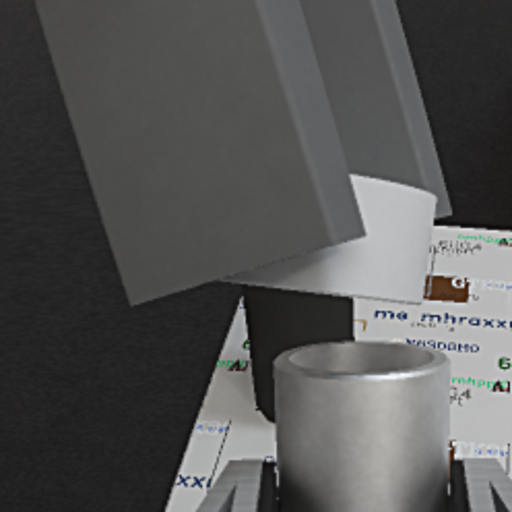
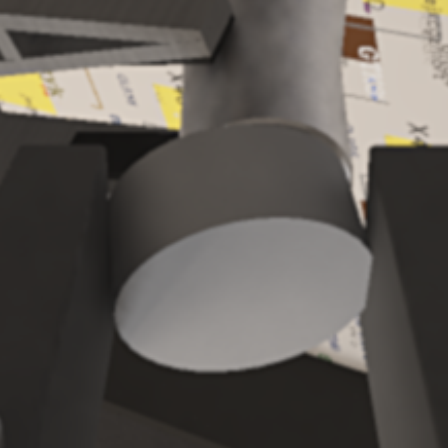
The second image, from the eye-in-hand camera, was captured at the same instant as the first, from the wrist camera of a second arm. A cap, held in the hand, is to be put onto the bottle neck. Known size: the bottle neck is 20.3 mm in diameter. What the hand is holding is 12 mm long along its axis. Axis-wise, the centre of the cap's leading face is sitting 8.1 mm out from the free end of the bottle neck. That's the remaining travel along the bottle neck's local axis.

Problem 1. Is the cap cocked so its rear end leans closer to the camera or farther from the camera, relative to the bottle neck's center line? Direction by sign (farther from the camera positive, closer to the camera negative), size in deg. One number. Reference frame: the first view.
8
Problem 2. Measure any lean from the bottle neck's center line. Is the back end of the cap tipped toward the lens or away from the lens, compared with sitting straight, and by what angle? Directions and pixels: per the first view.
Away from the lens, 8°
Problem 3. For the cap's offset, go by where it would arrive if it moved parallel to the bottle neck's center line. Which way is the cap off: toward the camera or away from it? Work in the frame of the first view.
Toward the camera, 2 mm.
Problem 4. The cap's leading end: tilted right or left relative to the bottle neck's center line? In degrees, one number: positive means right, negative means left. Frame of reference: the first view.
-8
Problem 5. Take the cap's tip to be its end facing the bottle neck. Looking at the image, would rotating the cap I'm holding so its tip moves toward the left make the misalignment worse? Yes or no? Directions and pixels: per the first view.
Yes
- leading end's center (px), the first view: [304, 290]
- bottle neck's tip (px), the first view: [362, 356]
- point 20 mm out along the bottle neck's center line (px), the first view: [360, 180]
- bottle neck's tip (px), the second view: [265, 185]
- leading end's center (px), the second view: [227, 205]
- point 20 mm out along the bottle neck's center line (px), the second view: [269, 328]
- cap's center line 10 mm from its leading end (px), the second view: [244, 284]
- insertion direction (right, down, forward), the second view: [0.00, -0.64, 0.77]
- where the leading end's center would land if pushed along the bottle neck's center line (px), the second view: [228, 152]
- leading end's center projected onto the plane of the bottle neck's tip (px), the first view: [306, 361]
